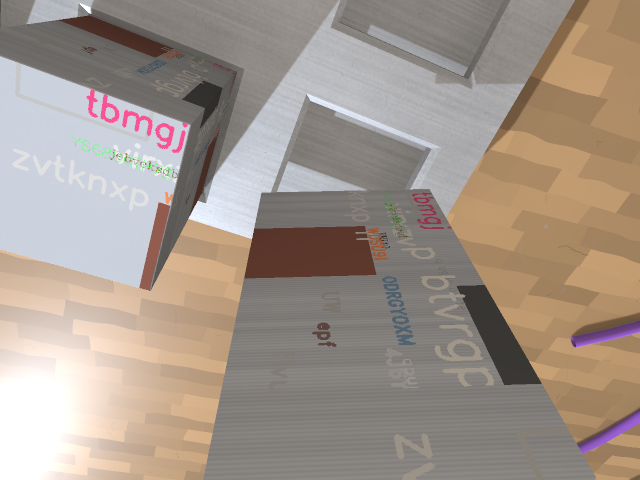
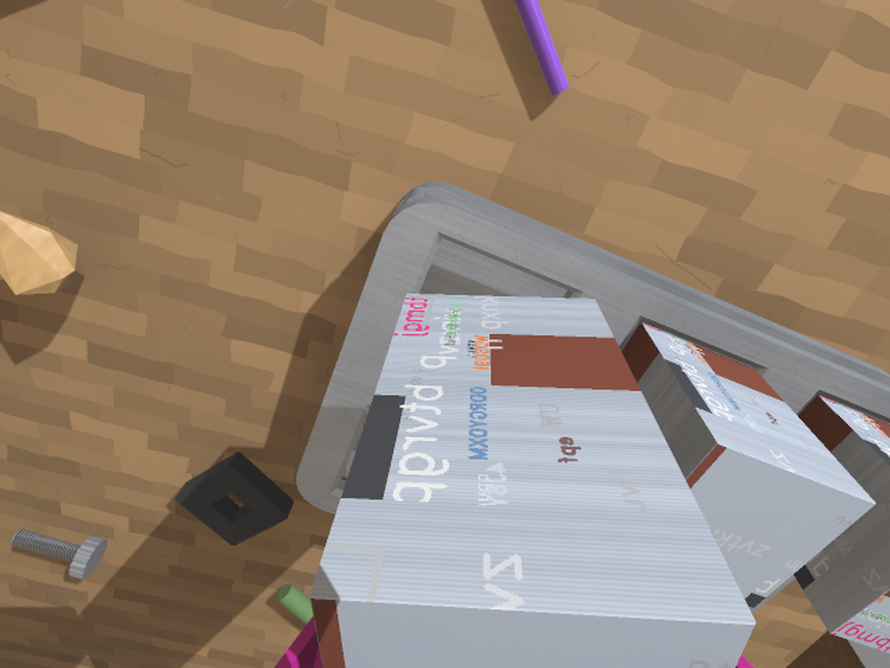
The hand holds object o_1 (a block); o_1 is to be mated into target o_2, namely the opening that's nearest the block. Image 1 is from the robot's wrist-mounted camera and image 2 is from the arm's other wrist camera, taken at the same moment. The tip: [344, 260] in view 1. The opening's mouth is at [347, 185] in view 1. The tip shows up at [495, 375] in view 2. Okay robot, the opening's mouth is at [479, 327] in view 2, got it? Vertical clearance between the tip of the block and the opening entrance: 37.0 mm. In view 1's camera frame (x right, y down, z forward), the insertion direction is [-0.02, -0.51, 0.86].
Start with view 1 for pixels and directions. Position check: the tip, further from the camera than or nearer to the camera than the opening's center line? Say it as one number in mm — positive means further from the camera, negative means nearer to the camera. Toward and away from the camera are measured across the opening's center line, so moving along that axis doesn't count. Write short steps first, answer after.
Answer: View 1: tip at [344, 260], opening at [347, 185]
View 2: tip at [495, 375], opening at [479, 327]
Let g be the gap along the axis, d the offset away from view 1's camera, and s the offset to the right in view 1
s ≈ -4.2 mm
In view 1 it looks 19.9 mm out along the axis: 0.4 g + 0.92 d + 0.03 s = 19.9
In view 2 it looks 11.8 mm out along the axis: 0.47 g - 0.88 d + 0.08 s = 11.8
Solving: g = 36.7 mm, d = 5.8 mm
=> 5.8
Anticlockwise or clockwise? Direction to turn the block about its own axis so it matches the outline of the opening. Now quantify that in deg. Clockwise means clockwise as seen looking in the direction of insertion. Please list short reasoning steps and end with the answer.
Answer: Across its tip, its midline runs from [267, 262] to [420, 258]
Matched to the opening, that would run from [271, 237] to [412, 281]
So it's rolled about 22° anticlockwise
=> 22 degrees clockwise
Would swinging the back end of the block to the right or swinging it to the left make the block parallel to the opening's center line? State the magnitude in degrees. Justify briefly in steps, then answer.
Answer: Tip at [344, 260]
50 mm back along its center line: [365, 415]
If it were straight, that would be at [362, 412]
The difference has a component of 2.3 px to the right
At about 5.61 px/mm, that's 2.3 / 5.61 = 0.4 mm
Its back end leans asin(0.4 / 50) = 0° that way
=> 0 degrees
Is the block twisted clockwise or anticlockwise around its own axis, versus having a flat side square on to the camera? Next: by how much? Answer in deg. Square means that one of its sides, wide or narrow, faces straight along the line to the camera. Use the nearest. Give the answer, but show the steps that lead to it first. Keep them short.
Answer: Across its tip, its midline runs from [267, 262] to [420, 258]
Square to the camera, that would run from [269, 270] to [420, 250]
So it's rolled about 7° clockwise
=> 7 degrees clockwise
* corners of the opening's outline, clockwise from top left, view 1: [310, 102], [433, 150], [377, 254], [267, 218]
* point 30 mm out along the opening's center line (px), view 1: [354, 227]
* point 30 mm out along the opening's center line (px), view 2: [480, 380]
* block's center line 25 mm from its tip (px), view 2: [498, 442]
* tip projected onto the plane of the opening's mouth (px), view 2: [490, 309]
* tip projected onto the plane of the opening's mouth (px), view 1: [337, 202]
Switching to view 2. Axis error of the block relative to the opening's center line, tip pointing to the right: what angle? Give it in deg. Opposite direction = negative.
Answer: 1
